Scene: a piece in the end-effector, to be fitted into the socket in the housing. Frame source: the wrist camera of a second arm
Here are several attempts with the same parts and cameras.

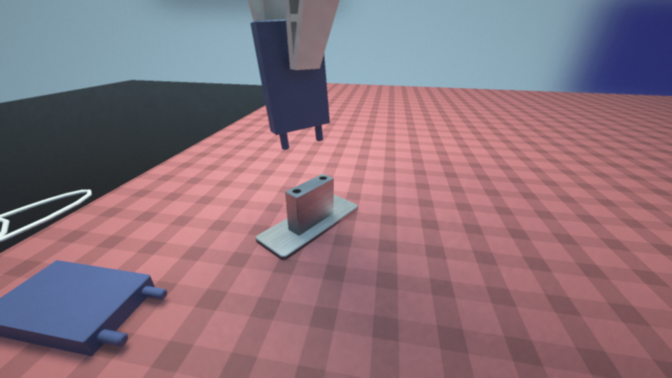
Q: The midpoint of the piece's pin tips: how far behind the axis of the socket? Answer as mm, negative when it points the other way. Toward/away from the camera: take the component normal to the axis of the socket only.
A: 11.1
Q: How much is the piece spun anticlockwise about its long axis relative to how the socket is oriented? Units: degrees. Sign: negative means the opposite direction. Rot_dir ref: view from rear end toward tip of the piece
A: -20
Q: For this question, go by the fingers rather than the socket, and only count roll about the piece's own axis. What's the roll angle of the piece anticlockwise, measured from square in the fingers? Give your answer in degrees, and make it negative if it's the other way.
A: -19
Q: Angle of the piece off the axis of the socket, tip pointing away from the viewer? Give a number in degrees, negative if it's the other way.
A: -1
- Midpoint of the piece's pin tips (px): [303, 144]
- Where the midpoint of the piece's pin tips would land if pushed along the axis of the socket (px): [304, 176]
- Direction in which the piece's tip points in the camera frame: [0.07, 0.88, 0.47]

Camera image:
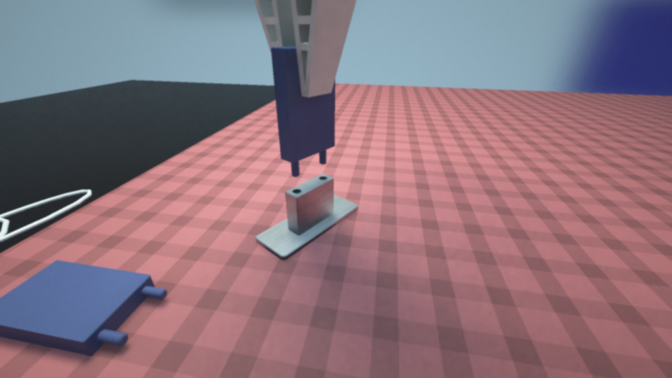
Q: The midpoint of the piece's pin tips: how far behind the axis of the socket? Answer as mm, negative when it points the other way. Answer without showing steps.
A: 0.0
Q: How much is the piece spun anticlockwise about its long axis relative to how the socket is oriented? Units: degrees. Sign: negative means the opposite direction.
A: 0
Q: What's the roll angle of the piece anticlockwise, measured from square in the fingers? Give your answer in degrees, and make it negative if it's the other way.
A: 0
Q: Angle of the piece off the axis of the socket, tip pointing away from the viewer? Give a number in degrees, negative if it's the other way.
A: 0
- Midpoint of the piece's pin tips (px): [309, 169]
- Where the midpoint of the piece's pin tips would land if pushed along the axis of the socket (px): [310, 184]
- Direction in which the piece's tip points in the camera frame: [-0.01, 0.88, 0.48]

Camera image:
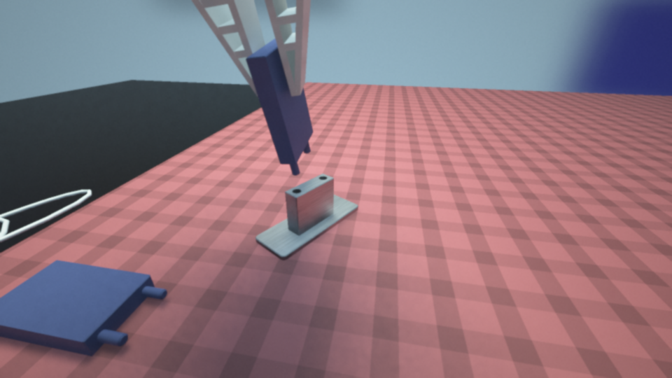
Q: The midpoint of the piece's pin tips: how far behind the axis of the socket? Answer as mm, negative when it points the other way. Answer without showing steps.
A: 5.3
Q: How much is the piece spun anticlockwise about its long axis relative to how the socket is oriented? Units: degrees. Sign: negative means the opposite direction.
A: 28
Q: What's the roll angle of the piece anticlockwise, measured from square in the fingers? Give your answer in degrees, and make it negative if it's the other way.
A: -9
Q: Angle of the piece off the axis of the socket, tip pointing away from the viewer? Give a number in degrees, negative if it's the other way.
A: 9
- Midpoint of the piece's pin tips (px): [302, 162]
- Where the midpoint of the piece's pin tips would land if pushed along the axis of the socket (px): [303, 180]
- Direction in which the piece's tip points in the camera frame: [0.15, 0.76, 0.63]

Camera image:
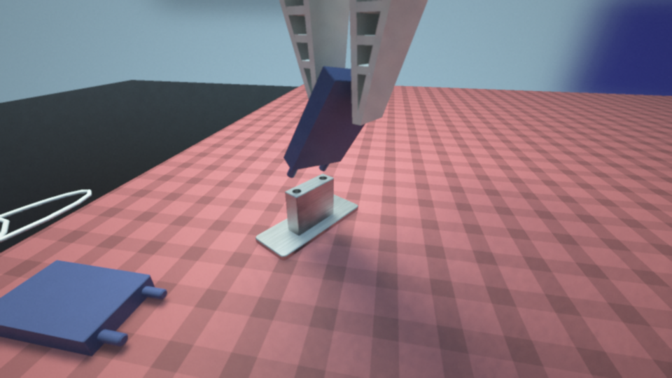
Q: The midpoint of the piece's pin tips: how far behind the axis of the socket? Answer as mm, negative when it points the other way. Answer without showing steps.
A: -2.9
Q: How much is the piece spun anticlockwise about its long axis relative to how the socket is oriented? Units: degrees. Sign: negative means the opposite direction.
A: -11
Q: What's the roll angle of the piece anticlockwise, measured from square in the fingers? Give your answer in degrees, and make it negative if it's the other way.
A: -10
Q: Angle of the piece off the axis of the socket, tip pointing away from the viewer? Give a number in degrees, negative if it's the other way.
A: 22
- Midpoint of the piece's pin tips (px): [306, 172]
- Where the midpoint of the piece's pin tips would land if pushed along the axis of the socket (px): [307, 186]
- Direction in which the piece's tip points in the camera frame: [-0.42, 0.59, 0.69]

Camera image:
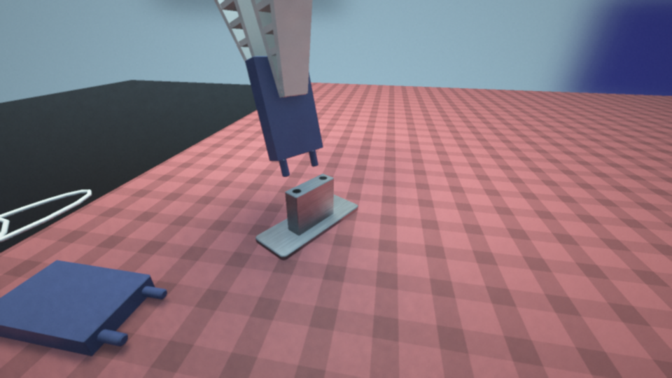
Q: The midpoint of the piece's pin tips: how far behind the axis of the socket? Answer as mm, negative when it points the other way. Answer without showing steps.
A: 6.0
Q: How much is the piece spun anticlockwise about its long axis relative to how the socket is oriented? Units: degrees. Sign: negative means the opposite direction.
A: -4
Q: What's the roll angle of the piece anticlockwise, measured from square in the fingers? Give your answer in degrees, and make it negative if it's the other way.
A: -4
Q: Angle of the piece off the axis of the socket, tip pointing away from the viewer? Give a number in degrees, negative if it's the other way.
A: -14
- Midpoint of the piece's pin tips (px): [301, 171]
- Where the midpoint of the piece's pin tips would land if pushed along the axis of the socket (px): [301, 180]
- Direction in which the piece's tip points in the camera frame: [0.18, 0.94, 0.28]

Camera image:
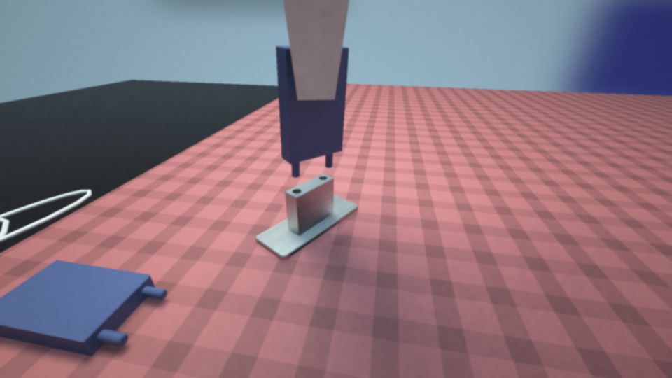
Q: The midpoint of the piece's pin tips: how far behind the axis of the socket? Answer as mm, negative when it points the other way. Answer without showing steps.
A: -3.6
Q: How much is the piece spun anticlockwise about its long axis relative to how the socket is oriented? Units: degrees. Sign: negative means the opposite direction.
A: -13
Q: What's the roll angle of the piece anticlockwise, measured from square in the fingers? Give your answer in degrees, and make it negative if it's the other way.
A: 29
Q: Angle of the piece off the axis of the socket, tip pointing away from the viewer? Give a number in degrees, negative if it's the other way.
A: 2
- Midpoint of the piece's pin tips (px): [312, 171]
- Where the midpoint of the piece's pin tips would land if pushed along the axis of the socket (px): [313, 187]
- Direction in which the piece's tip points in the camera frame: [-0.05, 0.86, 0.52]

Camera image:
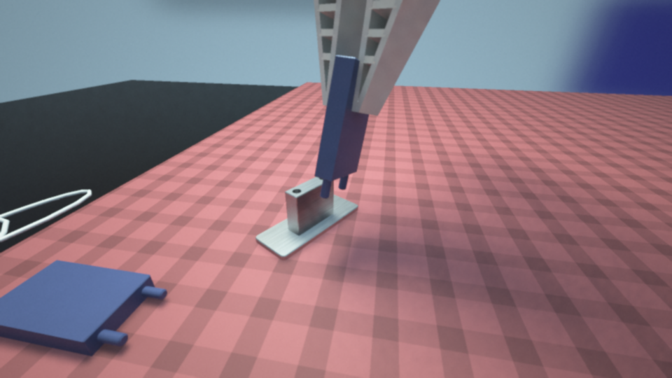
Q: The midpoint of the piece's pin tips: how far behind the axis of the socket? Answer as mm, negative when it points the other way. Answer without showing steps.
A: -20.7
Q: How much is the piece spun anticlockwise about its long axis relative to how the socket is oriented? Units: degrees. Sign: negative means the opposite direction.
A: 14
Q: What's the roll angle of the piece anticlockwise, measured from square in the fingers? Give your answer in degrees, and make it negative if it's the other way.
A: 15
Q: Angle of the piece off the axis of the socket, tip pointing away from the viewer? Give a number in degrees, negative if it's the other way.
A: -12
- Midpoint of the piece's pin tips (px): [333, 192]
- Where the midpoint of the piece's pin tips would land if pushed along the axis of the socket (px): [333, 201]
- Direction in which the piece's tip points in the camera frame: [-0.19, 0.94, 0.28]
